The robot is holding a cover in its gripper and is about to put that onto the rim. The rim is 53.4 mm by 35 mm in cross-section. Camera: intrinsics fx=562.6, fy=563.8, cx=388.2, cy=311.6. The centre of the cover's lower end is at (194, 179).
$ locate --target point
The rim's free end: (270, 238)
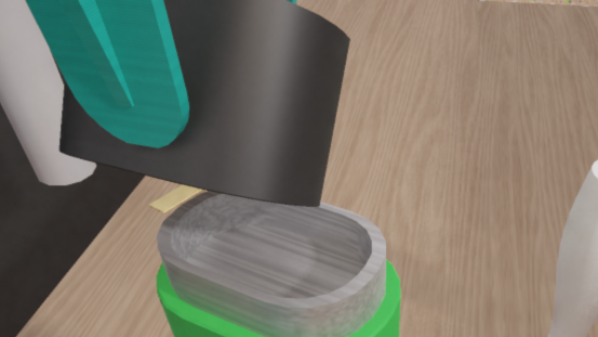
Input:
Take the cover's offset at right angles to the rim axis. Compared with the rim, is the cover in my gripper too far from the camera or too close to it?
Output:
It's too far from the camera.

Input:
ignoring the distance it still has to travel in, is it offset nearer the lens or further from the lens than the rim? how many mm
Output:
further from the lens, 11.1 mm

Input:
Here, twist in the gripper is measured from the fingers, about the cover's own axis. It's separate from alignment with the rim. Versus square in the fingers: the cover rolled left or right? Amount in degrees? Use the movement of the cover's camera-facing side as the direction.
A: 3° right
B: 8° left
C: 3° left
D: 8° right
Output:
B

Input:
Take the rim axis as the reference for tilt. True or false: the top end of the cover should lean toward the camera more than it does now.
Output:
True

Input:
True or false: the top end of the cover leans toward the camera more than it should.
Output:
False

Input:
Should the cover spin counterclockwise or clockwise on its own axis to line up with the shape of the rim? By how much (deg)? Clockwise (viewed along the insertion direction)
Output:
clockwise, 4°

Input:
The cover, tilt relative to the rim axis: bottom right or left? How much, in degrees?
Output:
left, 21°

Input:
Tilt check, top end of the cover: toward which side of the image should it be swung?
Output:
Left

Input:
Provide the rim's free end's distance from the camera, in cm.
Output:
13.1 cm

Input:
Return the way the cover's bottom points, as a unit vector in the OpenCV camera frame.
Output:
[-0.21, 0.95, 0.22]

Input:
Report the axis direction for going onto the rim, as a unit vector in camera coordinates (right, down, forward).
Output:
[-0.01, 0.70, 0.71]

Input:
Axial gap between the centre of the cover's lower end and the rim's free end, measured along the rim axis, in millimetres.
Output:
11.3 mm

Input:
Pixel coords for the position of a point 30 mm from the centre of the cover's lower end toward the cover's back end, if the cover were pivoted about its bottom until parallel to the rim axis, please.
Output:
(155, 35)

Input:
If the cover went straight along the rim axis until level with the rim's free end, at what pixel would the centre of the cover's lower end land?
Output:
(205, 220)

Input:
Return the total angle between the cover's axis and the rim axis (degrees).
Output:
34°
